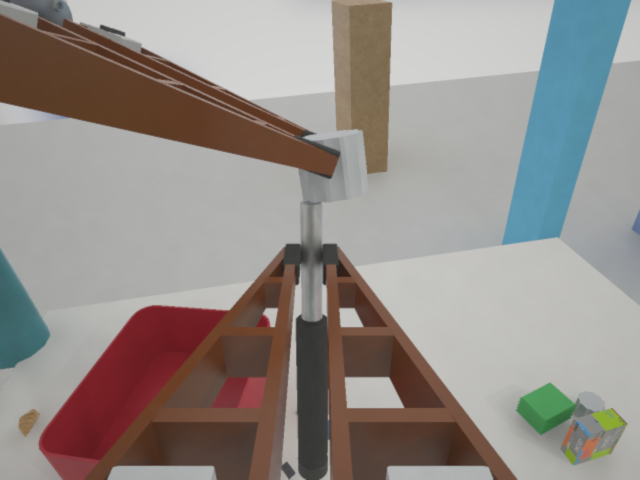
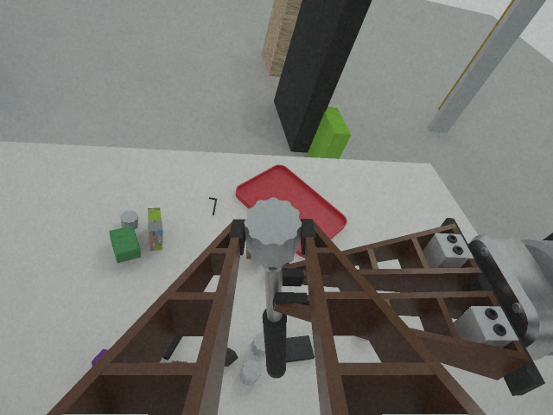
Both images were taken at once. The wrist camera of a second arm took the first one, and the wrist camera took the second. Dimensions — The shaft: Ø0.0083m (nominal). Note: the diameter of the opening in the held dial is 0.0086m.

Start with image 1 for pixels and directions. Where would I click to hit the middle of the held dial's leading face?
[335, 193]
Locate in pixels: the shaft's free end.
[311, 199]
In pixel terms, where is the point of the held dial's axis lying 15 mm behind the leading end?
[330, 152]
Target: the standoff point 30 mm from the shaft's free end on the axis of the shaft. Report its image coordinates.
[310, 114]
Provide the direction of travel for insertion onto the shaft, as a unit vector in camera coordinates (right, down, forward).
[0.00, 0.95, 0.31]
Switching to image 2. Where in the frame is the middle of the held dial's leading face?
[272, 245]
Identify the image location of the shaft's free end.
[272, 264]
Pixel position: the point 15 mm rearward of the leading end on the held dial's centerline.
[272, 228]
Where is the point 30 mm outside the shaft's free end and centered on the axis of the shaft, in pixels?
[271, 220]
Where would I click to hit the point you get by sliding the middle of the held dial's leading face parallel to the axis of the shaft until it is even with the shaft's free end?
[272, 248]
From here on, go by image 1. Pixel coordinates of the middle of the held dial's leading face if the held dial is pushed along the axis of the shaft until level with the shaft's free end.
[335, 200]
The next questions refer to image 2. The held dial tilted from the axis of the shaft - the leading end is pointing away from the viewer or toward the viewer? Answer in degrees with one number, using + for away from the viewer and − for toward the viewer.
8
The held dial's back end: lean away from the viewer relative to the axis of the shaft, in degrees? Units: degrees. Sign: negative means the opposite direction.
-8
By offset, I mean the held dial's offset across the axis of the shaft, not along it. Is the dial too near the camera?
No
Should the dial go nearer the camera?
Yes
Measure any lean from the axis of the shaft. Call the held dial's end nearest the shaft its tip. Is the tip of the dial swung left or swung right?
It's swung left.
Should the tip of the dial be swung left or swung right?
It should be swung right.
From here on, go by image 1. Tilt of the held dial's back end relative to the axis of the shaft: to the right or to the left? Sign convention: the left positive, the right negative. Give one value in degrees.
8
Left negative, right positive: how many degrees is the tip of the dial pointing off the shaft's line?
8°
